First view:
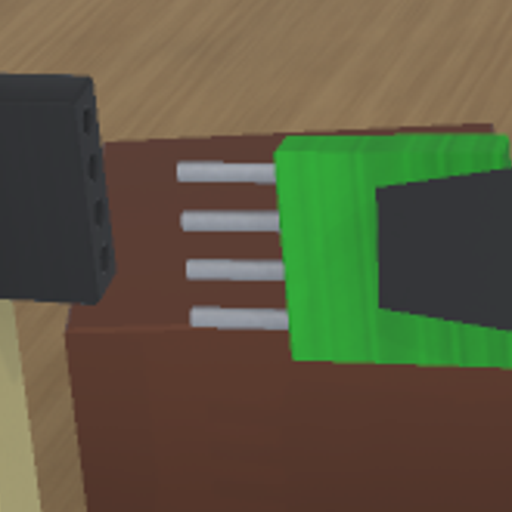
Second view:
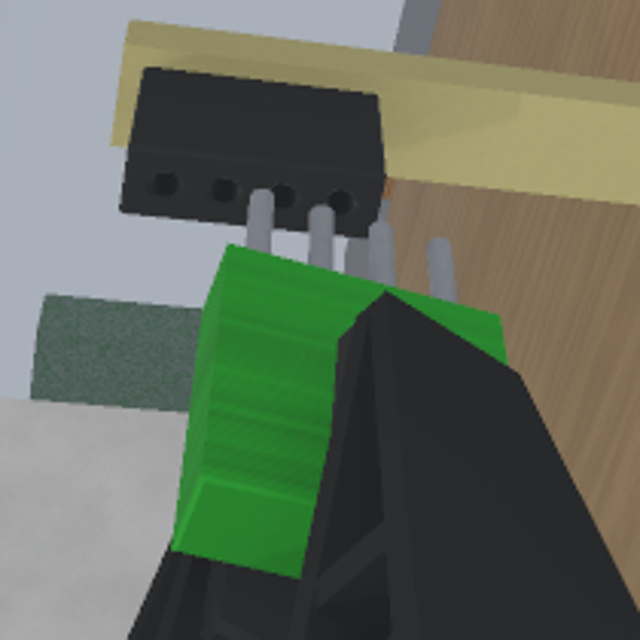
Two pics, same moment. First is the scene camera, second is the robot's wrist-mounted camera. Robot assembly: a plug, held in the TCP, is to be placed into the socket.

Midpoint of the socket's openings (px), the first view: (96, 190)
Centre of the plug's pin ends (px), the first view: (186, 244)
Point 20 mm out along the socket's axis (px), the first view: (293, 199)
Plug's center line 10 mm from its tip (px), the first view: (283, 246)
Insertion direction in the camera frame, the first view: [-0.92, 0.03, 0.38]
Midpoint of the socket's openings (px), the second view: (253, 195)
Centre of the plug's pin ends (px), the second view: (351, 223)
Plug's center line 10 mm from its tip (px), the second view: (352, 305)
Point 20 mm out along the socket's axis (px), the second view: (245, 362)
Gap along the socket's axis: 8 mm
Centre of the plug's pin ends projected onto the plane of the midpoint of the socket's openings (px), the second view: (348, 168)
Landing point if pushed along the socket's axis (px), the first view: (115, 241)
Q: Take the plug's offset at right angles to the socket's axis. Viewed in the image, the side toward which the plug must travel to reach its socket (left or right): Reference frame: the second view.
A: Left
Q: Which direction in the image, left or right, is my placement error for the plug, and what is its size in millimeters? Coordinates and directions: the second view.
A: Right, 8 mm
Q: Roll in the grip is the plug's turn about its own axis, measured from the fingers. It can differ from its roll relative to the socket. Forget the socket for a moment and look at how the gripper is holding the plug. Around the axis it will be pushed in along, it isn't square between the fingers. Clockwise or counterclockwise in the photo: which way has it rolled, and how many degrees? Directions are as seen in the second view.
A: counterclockwise, 19 degrees
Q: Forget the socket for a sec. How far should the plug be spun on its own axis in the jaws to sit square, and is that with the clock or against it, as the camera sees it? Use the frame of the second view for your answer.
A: 19 degrees with the clock
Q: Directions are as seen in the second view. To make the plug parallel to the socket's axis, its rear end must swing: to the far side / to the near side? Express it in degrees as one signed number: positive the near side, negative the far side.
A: -1
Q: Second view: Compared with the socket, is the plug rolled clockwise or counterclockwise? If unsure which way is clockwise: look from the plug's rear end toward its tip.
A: Clockwise
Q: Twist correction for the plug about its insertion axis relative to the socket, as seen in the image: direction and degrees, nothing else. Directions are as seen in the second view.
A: counterclockwise 9°
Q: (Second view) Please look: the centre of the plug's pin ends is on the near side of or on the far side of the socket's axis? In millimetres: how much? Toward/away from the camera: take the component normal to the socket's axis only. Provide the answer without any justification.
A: 3 mm to the near side
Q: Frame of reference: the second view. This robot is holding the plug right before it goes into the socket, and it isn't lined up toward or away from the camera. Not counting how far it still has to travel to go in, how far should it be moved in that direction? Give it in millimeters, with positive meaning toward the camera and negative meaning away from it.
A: -3 mm
